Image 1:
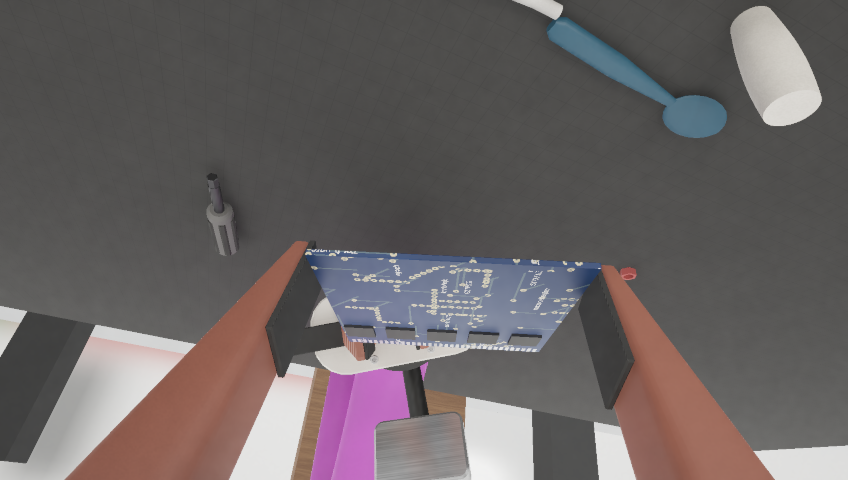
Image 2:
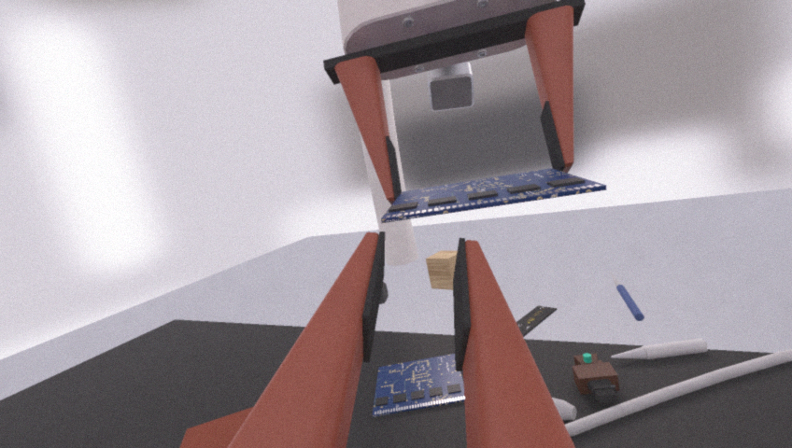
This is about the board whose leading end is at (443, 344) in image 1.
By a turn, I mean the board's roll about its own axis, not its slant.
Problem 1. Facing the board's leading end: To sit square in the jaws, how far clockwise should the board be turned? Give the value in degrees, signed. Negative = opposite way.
-2.1

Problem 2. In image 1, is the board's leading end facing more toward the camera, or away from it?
Away

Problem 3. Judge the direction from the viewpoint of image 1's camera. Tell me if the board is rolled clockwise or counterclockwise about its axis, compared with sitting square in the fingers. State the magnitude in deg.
2.1° counterclockwise
